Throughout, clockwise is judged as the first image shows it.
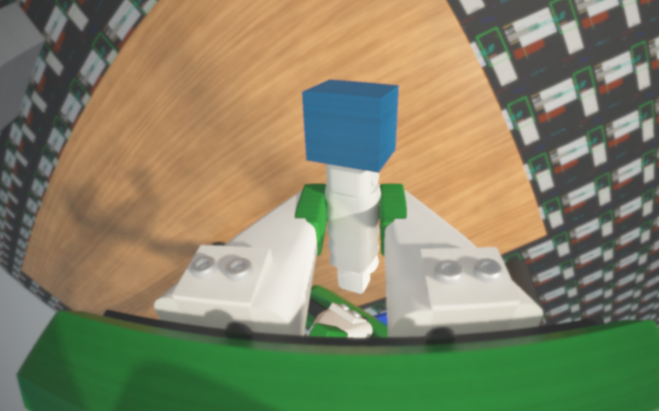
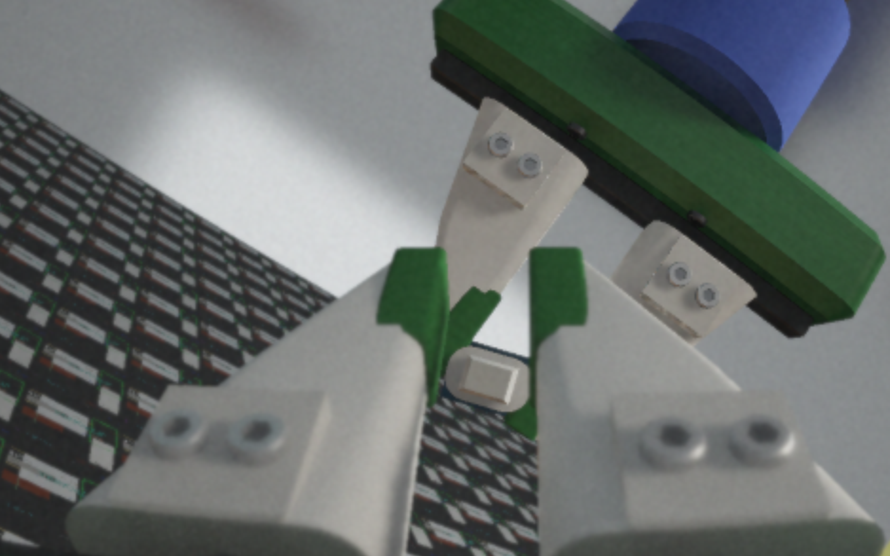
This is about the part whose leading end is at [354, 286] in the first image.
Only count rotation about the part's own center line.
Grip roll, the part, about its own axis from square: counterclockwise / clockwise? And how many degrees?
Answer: Clockwise, 20 deg
